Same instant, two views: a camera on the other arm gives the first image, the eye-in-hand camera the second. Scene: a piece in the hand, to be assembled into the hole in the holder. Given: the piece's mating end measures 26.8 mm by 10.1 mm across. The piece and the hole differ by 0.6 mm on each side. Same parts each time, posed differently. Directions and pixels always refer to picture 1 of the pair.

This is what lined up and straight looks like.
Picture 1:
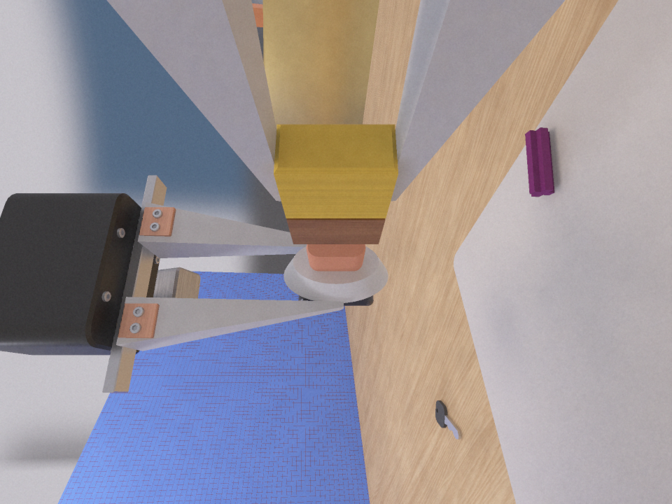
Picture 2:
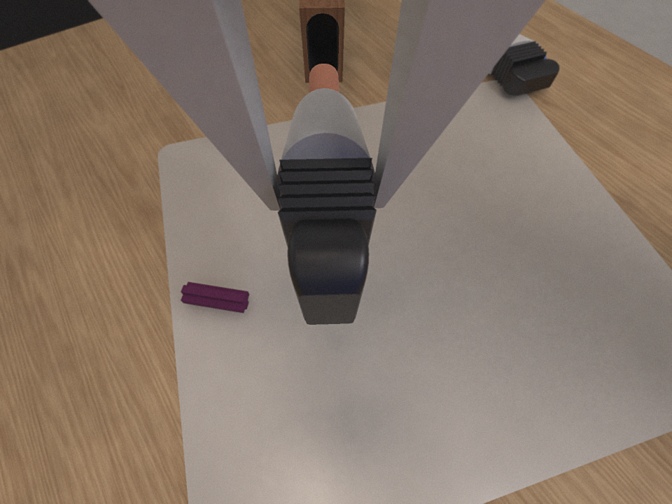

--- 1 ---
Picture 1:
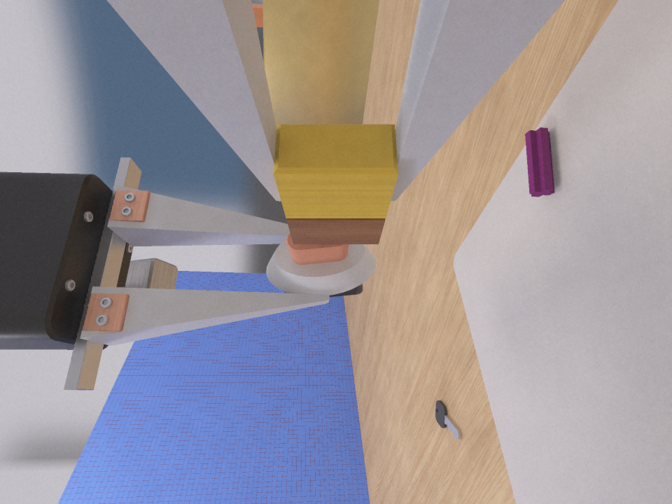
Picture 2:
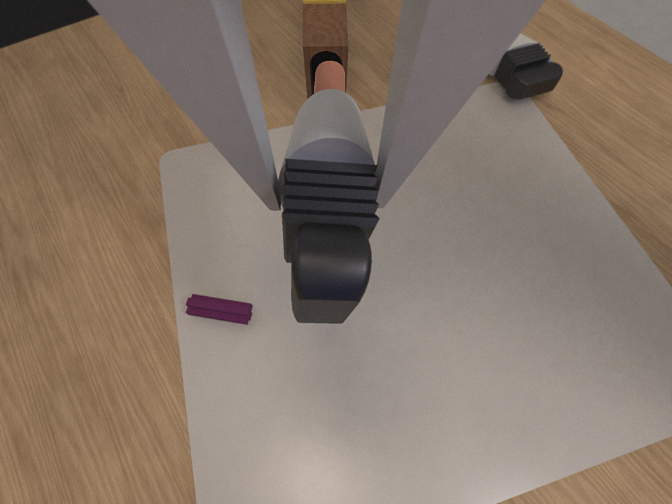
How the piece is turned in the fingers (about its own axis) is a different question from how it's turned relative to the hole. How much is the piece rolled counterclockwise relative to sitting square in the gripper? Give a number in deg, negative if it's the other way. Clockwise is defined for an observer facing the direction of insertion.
-6
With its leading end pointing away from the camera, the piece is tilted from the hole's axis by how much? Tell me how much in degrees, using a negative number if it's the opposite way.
-2
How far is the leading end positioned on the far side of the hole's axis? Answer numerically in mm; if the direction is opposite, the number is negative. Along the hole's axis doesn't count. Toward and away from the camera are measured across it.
0.0
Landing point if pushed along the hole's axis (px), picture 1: (316, 226)
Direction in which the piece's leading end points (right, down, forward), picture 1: [0.00, -0.32, -0.95]

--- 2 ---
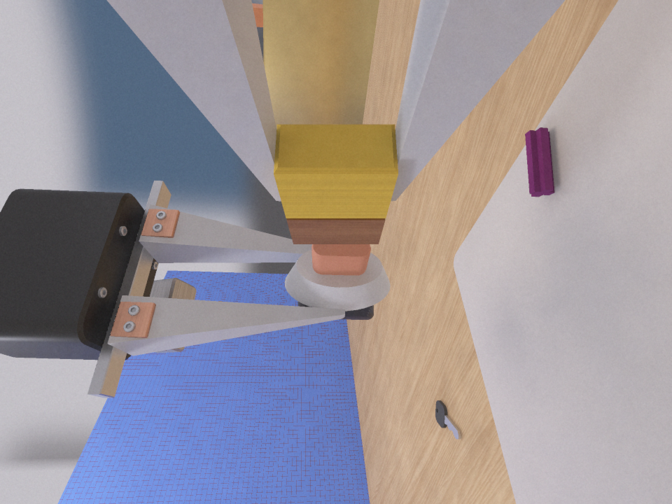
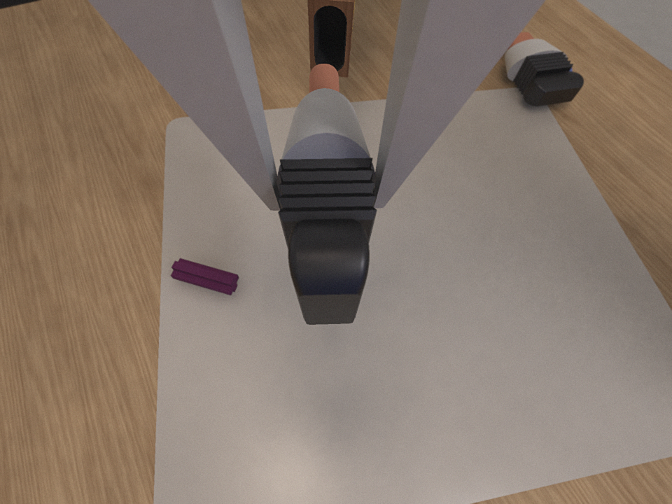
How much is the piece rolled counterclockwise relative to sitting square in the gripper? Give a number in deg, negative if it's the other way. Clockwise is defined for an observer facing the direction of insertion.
0
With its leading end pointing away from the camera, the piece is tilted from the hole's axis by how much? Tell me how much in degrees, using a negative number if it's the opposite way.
7
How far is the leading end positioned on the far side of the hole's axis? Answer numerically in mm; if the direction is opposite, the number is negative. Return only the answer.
0.1
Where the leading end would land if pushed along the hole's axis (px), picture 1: (342, 225)
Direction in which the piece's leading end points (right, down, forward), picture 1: [0.04, -0.46, -0.89]
